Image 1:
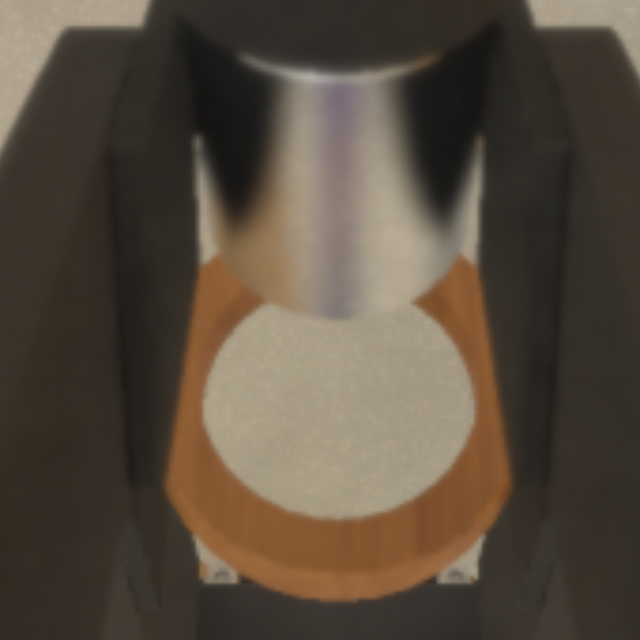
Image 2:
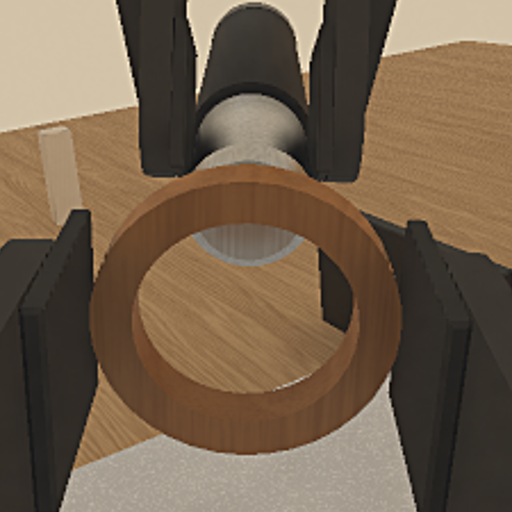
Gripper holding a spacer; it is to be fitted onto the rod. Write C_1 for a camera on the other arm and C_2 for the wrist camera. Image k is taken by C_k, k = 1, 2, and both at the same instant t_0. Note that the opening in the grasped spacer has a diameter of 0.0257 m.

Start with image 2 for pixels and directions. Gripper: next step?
It's lined up and straight, so push it straight on.

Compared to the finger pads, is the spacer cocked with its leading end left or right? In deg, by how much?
0°

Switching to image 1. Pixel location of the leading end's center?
[338, 376]

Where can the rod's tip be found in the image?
[338, 212]

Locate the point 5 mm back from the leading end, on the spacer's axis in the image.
[338, 400]

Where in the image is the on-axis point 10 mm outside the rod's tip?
[338, 277]

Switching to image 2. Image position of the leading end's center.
[246, 302]

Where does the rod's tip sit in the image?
[249, 211]

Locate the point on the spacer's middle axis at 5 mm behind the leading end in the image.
[245, 323]

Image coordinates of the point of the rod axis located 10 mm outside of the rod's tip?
[248, 239]

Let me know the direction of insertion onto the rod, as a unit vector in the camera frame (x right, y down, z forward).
[0.01, -0.37, 0.93]

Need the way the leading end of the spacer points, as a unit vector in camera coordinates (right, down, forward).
[0.01, -0.37, 0.93]

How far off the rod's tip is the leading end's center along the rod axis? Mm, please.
28.1 mm

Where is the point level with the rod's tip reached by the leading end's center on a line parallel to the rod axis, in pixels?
[249, 211]

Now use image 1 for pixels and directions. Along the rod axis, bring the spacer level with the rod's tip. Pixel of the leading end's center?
[338, 212]

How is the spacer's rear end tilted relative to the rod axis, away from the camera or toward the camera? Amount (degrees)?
0°

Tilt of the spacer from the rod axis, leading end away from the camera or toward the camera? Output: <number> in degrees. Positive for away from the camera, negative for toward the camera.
0
